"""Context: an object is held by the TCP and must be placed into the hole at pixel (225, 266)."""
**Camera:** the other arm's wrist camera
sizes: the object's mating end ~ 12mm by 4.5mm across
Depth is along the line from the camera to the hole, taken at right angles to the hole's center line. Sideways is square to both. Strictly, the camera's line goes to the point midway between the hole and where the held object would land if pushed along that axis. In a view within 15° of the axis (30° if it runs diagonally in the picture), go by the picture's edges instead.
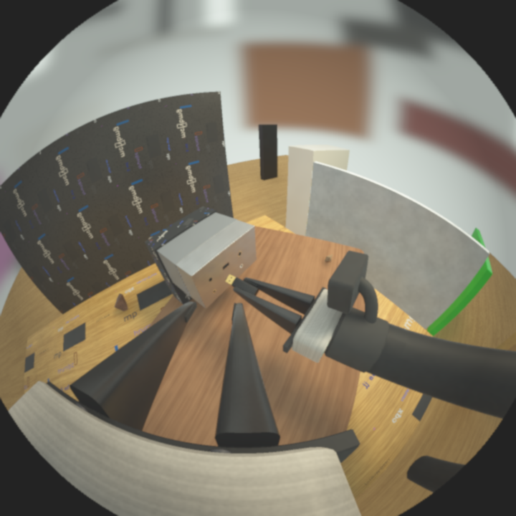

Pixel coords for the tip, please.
(227, 278)

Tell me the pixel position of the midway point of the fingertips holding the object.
(239, 283)

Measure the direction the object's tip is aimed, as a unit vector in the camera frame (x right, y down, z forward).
[-0.85, -0.38, 0.38]

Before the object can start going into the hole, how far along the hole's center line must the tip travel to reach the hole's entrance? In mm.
8.8 mm

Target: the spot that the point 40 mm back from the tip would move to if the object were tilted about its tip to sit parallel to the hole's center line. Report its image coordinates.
(250, 290)

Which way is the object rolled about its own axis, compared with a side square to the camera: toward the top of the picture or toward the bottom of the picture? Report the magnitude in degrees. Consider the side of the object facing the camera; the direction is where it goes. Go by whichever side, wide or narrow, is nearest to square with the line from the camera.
Hard to tell from this view: probably between 22.0° up and 27.0° down. A closer look or another angle would help.

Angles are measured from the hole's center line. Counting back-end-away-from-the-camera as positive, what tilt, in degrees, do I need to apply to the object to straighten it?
-4.5 degrees

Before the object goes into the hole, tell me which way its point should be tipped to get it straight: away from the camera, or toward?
Away

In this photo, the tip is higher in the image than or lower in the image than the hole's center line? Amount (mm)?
lower, 13.9 mm

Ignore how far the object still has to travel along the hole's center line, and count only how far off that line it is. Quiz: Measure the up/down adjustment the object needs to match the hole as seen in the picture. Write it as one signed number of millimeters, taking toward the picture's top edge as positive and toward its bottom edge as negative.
+13.9 mm

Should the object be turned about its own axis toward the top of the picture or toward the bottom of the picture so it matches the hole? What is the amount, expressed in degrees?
Unclear from this view: somewhere between 54.0° up and 5.0° up. A closer look or another angle would help.

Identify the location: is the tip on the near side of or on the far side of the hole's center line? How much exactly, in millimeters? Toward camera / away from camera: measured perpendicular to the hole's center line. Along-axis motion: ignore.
Unclear from this view: probably between 1.0 mm to the near side and 10.0 mm to the far side. I'd look again from closer, or from another side.

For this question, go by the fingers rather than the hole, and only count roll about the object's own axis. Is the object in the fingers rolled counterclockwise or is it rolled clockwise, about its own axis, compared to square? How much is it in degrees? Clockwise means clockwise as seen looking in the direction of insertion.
Hard to tell from this view: probably between 3.0° clockwise and 46.0° counterclockwise. I'd look again from closer, or from another side.
